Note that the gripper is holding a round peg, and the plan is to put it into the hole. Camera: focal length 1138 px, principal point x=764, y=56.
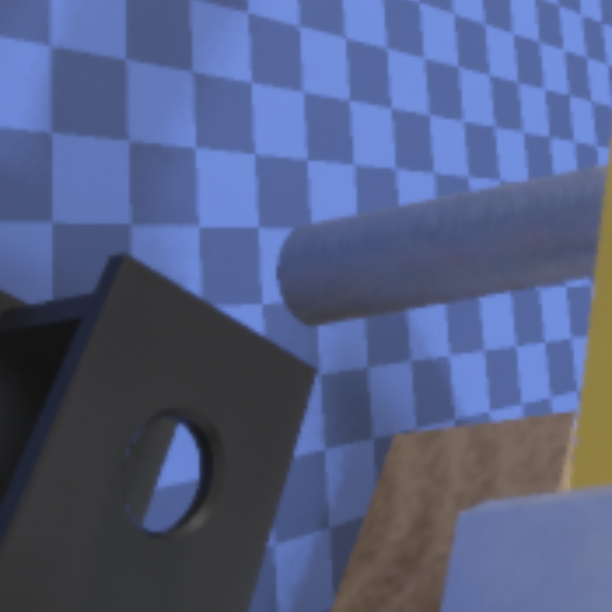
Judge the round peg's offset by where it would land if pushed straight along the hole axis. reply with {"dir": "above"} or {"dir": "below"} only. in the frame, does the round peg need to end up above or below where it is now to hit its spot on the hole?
{"dir": "below"}
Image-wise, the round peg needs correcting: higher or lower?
Lower
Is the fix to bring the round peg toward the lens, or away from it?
Toward the lens, 4.3 mm.
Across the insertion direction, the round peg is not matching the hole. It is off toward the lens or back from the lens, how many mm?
Back from the lens, 4.3 mm.
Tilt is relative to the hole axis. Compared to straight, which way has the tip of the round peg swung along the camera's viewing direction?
Toward the camera
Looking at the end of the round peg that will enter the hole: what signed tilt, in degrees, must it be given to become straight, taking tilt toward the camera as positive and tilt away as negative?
-5°
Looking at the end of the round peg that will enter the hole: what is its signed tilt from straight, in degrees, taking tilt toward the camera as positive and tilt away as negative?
5°
